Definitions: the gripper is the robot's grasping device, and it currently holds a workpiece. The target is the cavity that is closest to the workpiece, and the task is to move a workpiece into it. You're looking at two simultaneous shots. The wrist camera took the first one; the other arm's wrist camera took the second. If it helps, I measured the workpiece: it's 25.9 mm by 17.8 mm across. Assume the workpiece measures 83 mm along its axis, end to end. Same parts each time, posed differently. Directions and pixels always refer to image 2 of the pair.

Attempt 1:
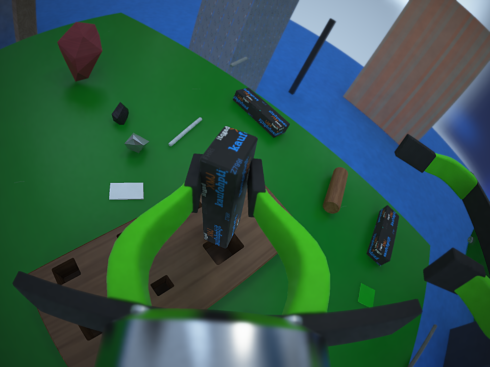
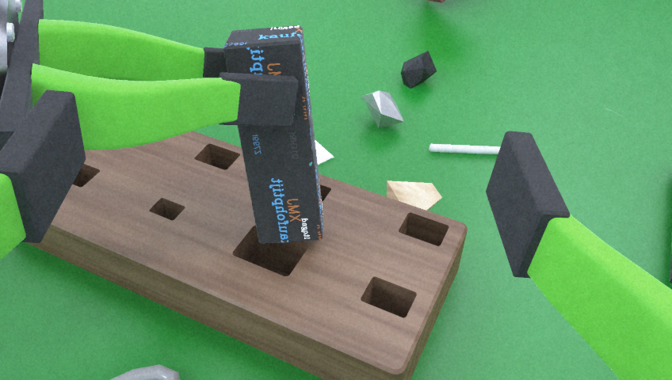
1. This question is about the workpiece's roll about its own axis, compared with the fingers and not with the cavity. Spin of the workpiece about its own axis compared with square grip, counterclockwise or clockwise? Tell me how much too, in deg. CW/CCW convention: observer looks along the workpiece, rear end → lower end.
21.4° clockwise
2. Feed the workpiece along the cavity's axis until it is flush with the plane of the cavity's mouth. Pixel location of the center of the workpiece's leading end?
(292, 237)

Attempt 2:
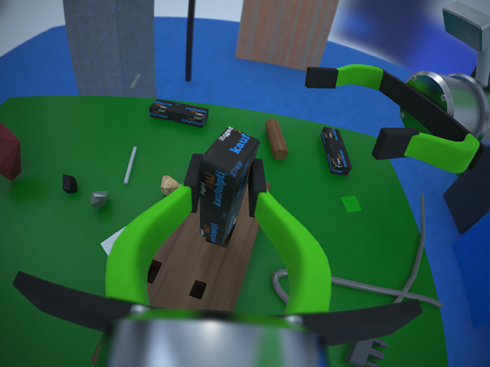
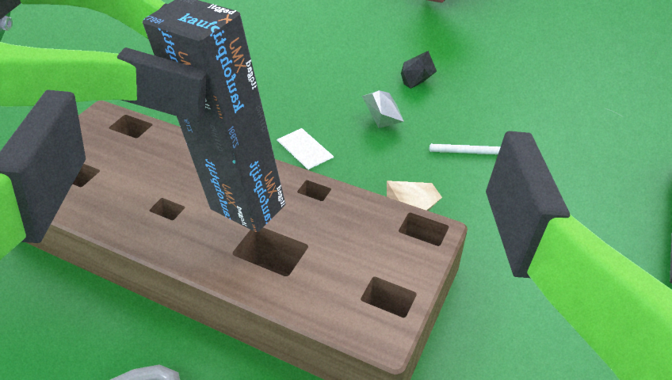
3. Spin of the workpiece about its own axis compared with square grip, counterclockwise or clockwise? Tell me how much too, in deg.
24.9° clockwise
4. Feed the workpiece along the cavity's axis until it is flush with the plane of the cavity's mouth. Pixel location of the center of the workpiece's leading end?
(253, 242)

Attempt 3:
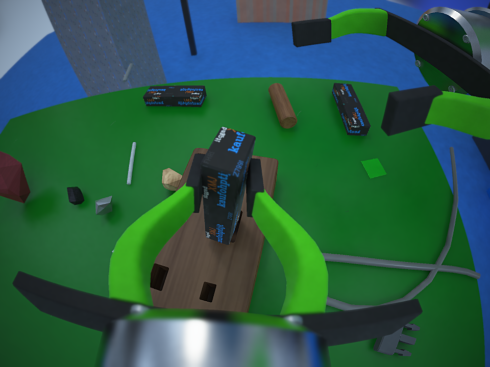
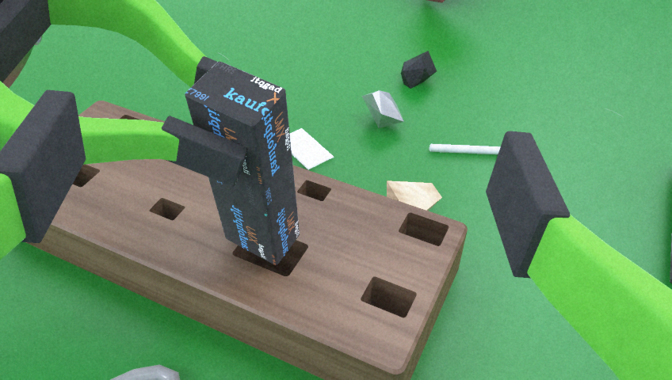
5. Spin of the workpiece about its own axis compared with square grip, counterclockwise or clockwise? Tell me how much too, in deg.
16.1° clockwise
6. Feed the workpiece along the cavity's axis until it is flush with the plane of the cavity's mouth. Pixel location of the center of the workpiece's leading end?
(263, 244)

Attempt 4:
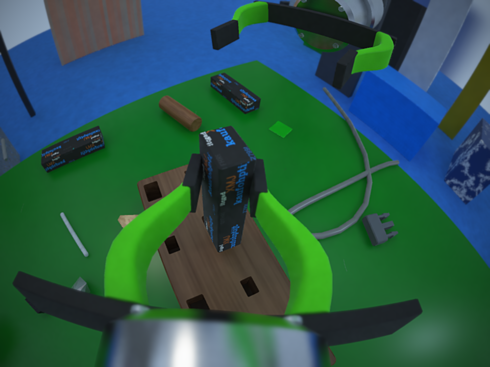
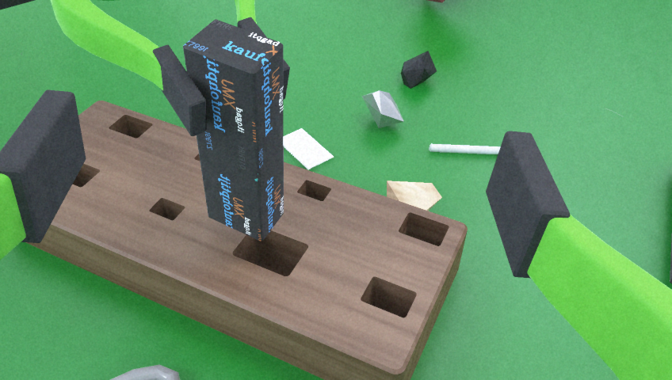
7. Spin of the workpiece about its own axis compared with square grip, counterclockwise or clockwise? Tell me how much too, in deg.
27.8° counterclockwise
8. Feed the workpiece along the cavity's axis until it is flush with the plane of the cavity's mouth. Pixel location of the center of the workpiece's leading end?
(249, 236)

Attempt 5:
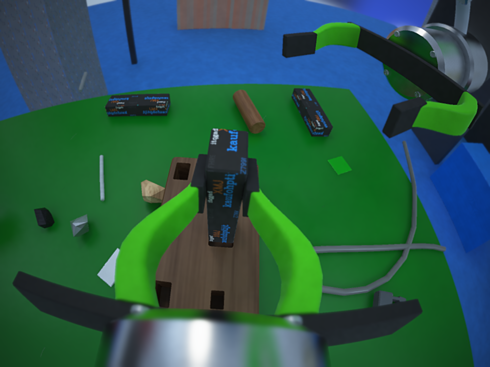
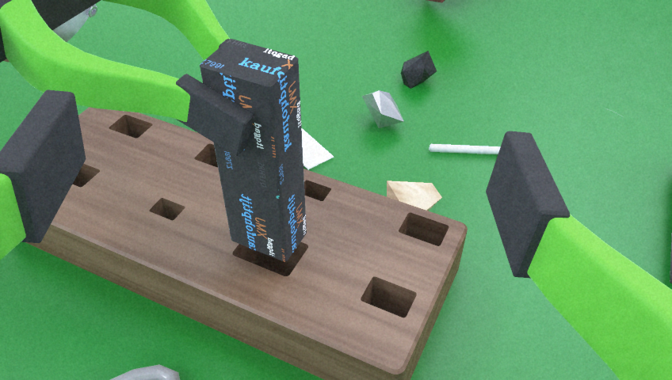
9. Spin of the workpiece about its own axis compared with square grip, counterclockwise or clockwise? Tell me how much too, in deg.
0.0°
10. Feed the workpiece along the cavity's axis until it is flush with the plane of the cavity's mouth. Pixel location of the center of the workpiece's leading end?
(270, 249)

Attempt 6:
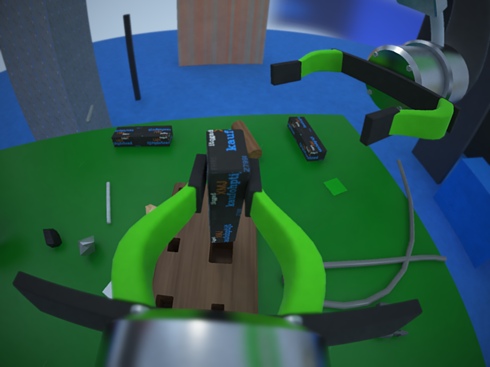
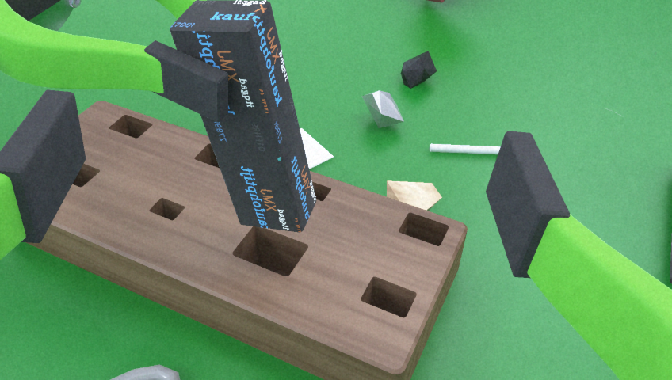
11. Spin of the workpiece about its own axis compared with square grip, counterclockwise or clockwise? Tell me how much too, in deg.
9.1° counterclockwise
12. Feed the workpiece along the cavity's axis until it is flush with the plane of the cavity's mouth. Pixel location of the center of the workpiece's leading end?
(282, 254)
